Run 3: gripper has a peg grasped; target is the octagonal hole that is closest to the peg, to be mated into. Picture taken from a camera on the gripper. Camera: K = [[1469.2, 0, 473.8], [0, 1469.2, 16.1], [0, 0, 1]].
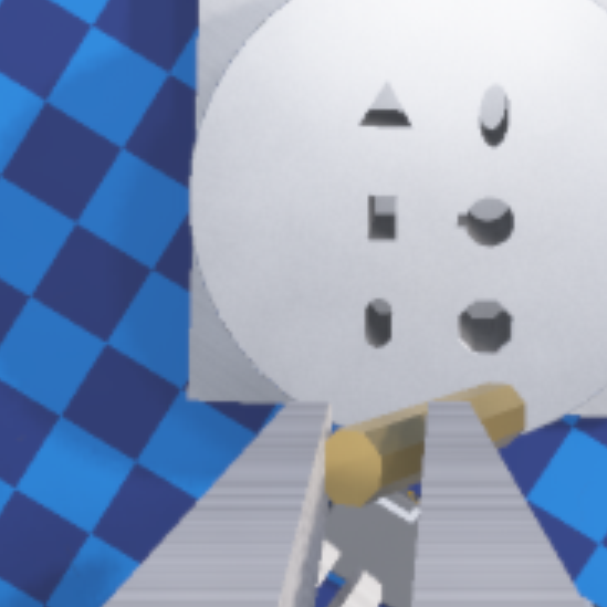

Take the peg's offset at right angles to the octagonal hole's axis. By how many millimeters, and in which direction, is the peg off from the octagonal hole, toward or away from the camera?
1.0 mm toward the camera
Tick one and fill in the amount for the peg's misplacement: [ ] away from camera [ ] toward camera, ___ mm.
Toward camera, 1.0 mm
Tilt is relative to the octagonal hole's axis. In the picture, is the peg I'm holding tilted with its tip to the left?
No
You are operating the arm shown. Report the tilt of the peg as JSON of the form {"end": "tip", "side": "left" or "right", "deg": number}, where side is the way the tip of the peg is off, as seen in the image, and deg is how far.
{"end": "tip", "side": "right", "deg": 24}
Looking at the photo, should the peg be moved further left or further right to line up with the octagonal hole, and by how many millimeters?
Further left, 1.3 mm
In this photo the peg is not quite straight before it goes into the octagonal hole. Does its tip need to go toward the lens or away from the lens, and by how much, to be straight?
Toward the lens, 12°
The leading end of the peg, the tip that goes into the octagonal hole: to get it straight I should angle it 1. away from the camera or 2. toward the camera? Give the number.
2
